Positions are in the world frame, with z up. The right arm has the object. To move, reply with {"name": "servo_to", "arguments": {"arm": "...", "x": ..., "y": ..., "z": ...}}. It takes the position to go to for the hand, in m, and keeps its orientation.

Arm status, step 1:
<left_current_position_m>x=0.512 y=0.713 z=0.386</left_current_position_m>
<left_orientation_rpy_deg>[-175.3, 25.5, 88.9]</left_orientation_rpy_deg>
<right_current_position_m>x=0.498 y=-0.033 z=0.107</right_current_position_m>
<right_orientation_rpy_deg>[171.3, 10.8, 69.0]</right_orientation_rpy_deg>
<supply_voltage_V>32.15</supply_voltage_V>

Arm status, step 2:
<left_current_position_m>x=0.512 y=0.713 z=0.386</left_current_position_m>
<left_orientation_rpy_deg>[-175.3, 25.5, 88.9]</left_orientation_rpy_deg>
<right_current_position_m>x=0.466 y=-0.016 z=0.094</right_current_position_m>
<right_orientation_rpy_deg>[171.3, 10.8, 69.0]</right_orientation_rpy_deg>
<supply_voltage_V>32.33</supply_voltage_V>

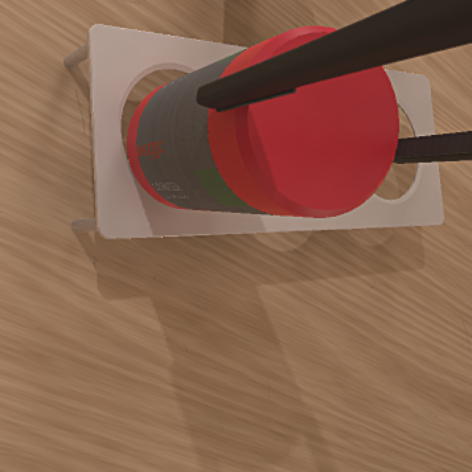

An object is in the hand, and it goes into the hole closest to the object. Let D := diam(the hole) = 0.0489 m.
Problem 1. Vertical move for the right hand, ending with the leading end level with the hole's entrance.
{"name": "servo_to", "arguments": {"arm": "right", "x": 0.466, "y": -0.016, "z": 0.089}}
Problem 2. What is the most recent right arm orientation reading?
[171.3, 10.8, 69.0]
